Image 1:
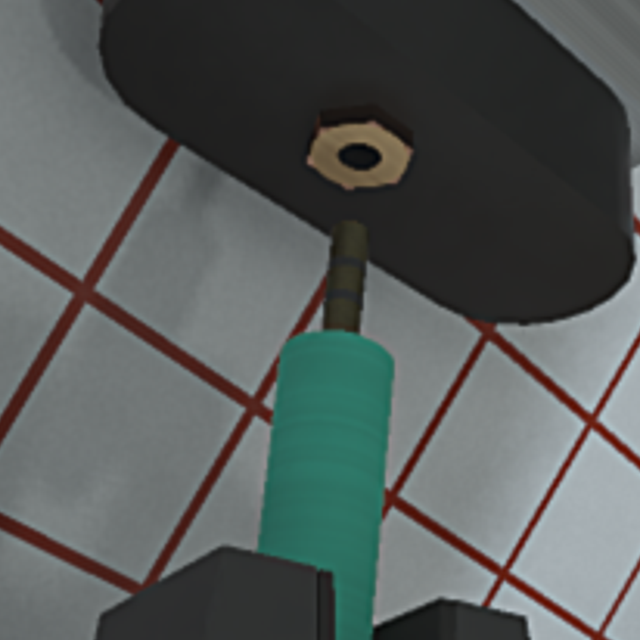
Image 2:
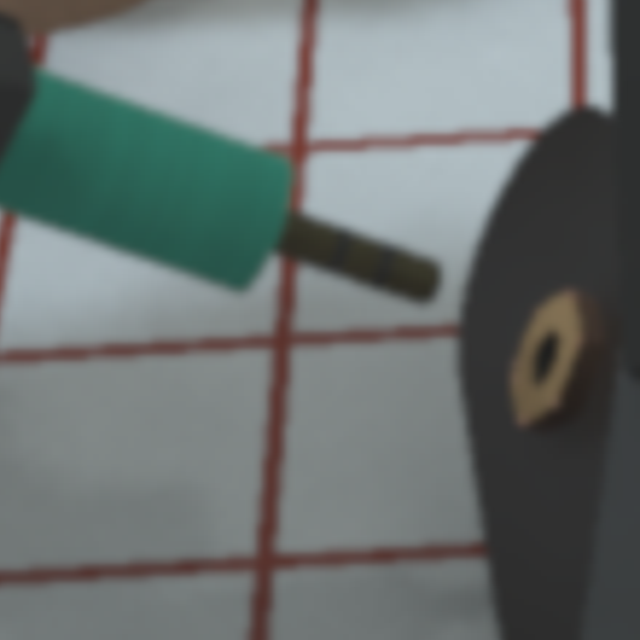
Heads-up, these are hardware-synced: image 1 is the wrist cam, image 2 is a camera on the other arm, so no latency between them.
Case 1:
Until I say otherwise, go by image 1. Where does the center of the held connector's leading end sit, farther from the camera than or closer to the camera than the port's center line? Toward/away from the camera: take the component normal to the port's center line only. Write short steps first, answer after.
Image 1: leading end at (351, 228), port at (359, 156)
Image 2: leading end at (435, 285), port at (545, 357)
Let g be the gap along the axis, d the offset away from image 1's camera, and s the offset to the right in image 1
s ≈ -0.6 mm
In image 1 it looks 6.3 mm out along the axis: 0.79 g + 0.61 d = 6.3
In image 2 it looks -2.2 mm across the axis (down is positive): 0.99 d - 0.15 s = -2.2
Solving: g = 9.8 mm, d = -2.3 mm
=> closer
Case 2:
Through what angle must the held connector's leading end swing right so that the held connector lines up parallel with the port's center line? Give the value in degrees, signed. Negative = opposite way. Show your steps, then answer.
Leading end at (351, 228)
30 mm back along its center line: (320, 525)
If it were straight, that would be at (340, 526)
The difference has a component of 20.0 px left
At about 11.88 px/mm, that's 20.0 / 11.88 = 1.7 mm
Its back end leans asin(1.7 / 30) = 3° that way, so its leading end points right
=> -3
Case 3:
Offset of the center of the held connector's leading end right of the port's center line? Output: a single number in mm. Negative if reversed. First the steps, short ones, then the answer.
Leading end at (351, 228), port at (359, 156)
Gap along the axis ≈ 9.8 mm
Pushed straight in, it lands at (354, 140)
Its miss has a component of 5.9 px left
Scale that way ≈ 10.57 px/mm
Offset = 5.9 / 10.57 = 0.6 mm
=> -0.6
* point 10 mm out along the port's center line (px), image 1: (356, 244)
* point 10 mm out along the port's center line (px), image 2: (427, 314)
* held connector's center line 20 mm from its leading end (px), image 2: (186, 197)
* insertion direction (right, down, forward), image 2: [0.86, 0.39, 0.34]
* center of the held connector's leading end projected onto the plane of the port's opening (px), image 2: (550, 327)
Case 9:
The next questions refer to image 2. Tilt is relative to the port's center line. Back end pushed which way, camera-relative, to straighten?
Toward the camera.
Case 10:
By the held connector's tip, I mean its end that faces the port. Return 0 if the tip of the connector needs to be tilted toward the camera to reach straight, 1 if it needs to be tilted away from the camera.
1
